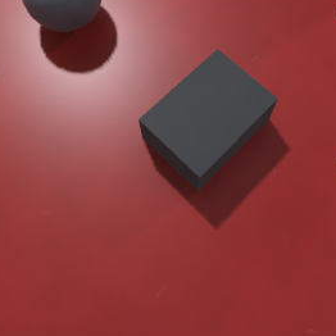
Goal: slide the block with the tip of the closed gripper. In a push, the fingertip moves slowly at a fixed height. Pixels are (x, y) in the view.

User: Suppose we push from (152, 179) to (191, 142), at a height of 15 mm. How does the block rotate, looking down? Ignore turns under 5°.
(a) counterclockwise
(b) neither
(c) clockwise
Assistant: b
